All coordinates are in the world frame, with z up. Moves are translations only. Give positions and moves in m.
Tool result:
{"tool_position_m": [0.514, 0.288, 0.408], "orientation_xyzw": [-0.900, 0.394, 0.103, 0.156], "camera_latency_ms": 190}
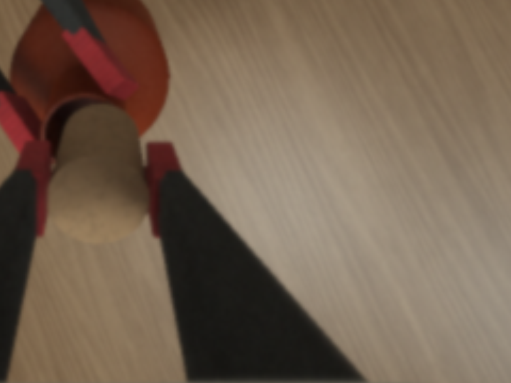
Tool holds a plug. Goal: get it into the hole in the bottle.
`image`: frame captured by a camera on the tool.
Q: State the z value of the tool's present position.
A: 0.408 m
